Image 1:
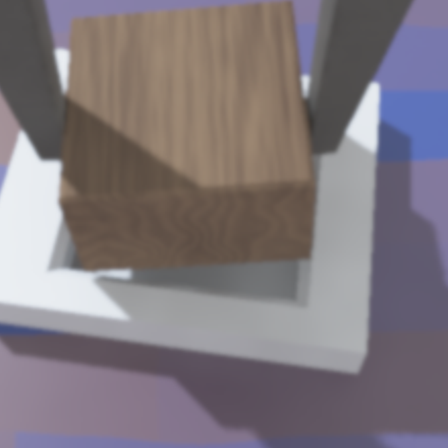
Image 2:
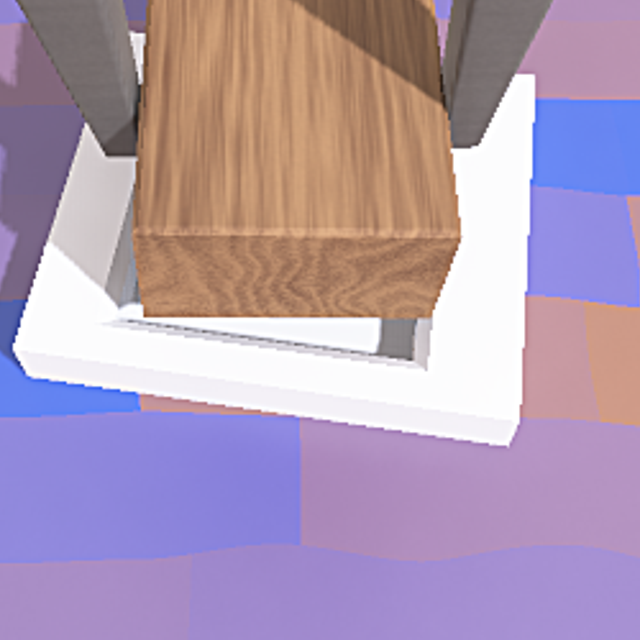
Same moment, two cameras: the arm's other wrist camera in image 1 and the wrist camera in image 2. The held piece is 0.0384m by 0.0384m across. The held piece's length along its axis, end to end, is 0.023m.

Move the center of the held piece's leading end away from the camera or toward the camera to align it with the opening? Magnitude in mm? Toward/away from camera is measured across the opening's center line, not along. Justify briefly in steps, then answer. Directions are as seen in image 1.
Image 1: bottom at [194, 175], opening at [194, 180]
Image 2: bottom at [285, 198], opening at [285, 205]
Let g be the gap along the axis, d the offset away from image 1's camera, and s the offset to the right in image 1
s ≈ 0.0 mm
In image 1 it looks 0.9 mm out along the axis: 0.55 g + 0.83 d = 0.9
In image 2 it looks 1.0 mm out along the axis: 0.53 g - 0.85 d + 0.02 s = 1.0
Solving: g = 1.8 mm, d = -0.1 mm
=> 0.1 mm away
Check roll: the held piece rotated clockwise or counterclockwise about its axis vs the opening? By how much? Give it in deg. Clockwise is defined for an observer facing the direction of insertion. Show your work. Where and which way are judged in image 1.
Across its bottom, its midline runs from [94, 182] to [296, 168]
Matched to the opening, that would run from [96, 167] to [296, 183]
So it's rolled about 10° counterclockwise
=> 10° counterclockwise
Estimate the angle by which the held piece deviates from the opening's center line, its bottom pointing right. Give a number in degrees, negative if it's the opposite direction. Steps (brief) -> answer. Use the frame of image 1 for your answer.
Bottom at [194, 175]
20 mm back along its center line: [184, 105]
If it were straight, that would be at [193, 106]
The difference has a component of 9.1 px left
At about 6.16 px/mm, that's 9.1 / 6.16 = 1.5 mm
Its upper end leans asin(1.5 / 20) = 4° that way, so its bottom points right
=> 4
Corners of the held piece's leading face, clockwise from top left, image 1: [98, 104], [287, 90], [306, 257], [90, 270]
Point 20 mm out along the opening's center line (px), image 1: [193, 113]
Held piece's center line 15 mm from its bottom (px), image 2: [291, 138]
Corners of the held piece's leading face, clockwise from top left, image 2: [161, 93], [403, 97], [423, 316], [149, 314]
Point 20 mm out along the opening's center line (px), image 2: [282, 122]
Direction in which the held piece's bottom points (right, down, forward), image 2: [-0.05, 0.52, 0.85]
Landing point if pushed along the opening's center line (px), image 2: [285, 205]
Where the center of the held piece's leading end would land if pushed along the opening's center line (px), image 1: [194, 180]
